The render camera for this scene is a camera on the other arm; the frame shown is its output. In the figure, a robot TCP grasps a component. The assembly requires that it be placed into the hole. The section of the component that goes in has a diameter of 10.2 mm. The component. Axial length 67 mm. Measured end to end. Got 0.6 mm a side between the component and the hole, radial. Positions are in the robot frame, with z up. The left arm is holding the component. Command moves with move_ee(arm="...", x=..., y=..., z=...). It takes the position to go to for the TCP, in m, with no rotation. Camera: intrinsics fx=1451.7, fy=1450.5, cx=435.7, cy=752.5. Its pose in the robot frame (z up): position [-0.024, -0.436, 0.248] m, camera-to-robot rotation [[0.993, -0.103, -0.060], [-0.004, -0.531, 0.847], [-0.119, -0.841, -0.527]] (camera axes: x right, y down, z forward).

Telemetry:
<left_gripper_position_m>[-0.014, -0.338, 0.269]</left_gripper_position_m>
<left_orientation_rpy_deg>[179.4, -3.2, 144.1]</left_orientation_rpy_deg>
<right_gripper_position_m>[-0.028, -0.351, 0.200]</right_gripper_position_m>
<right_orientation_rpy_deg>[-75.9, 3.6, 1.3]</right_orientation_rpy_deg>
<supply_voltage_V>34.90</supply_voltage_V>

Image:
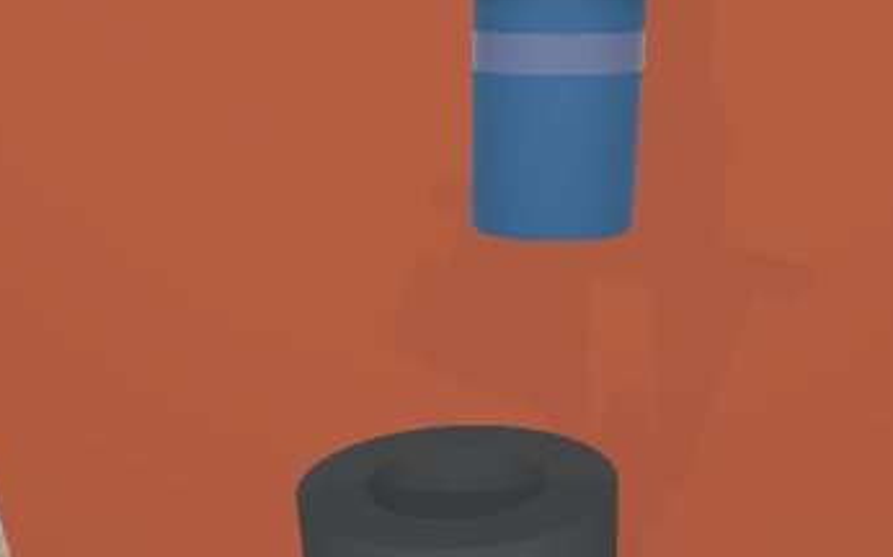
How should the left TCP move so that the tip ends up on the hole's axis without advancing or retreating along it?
move_ee(arm="left", x=-0.021, y=-0.348, z=0.269)
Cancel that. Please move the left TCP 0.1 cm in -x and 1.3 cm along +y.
move_ee(arm="left", x=-0.015, y=-0.325, z=0.269)
